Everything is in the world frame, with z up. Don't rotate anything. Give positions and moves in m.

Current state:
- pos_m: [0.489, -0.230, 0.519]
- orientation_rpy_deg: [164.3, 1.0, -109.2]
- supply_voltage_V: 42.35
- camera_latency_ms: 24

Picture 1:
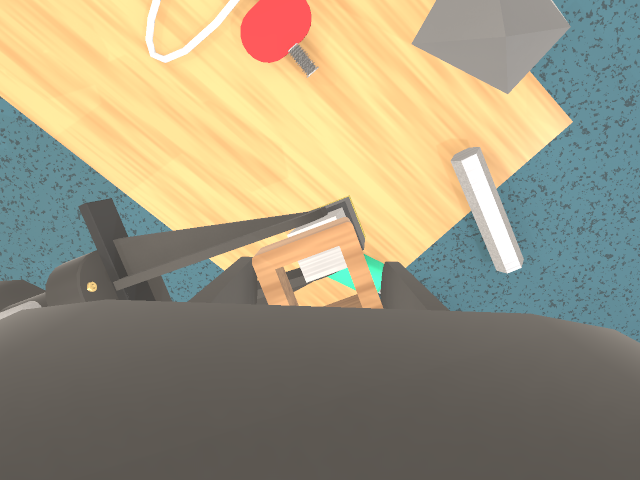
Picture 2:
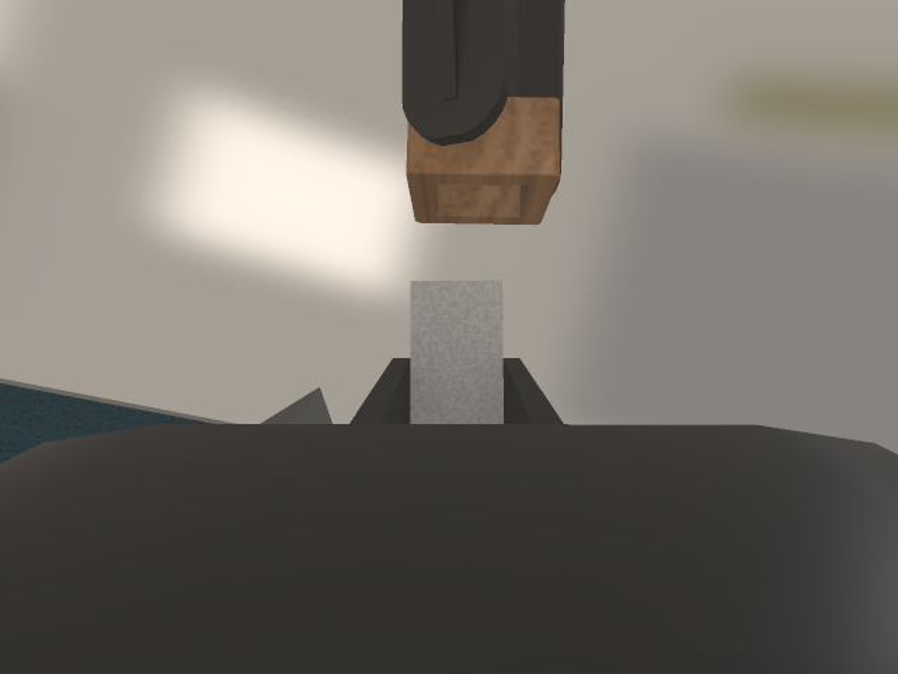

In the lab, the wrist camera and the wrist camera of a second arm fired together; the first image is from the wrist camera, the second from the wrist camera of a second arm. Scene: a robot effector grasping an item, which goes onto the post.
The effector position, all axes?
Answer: [0.489, -0.230, 0.519]
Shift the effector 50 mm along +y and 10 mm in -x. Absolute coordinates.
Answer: [0.479, -0.180, 0.519]
